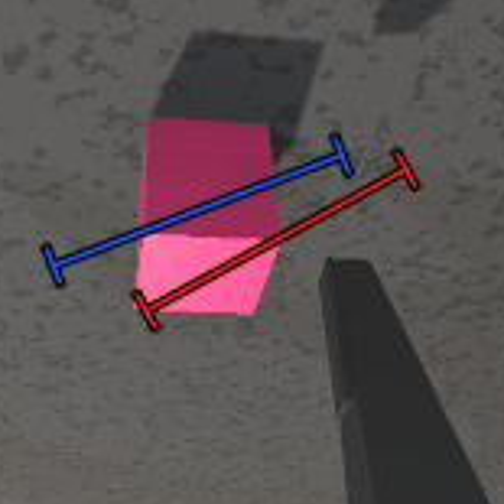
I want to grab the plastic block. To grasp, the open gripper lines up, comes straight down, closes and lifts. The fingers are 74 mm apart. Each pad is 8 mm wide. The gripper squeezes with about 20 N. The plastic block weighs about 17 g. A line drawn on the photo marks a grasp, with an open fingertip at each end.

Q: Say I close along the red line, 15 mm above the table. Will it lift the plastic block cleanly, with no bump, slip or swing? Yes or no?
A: No
